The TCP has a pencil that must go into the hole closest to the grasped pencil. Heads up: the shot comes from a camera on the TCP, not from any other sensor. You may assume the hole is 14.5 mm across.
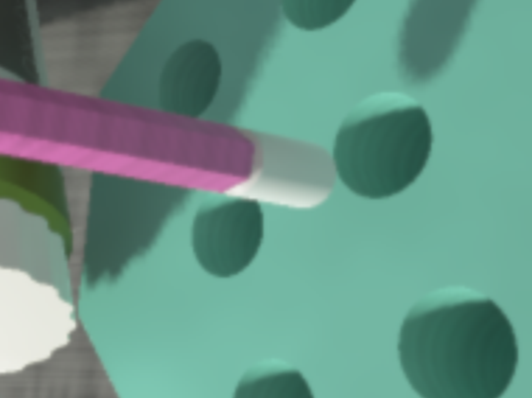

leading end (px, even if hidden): (309, 175)
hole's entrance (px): (380, 145)
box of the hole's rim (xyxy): [333, 92, 432, 198]
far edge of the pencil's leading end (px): (286, 169)
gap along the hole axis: 9.4 mm
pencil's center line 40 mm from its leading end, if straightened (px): (35, 104)
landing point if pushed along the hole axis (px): (370, 191)
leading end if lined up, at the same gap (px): (319, 128)
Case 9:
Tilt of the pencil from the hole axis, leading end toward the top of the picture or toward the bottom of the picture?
up
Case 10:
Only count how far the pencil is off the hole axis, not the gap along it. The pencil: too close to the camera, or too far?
Too close
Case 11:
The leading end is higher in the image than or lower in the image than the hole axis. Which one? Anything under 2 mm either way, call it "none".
lower
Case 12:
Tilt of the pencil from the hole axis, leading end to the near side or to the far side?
far side
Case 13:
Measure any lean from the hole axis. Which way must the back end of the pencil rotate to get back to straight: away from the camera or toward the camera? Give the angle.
Away from the camera, 9°
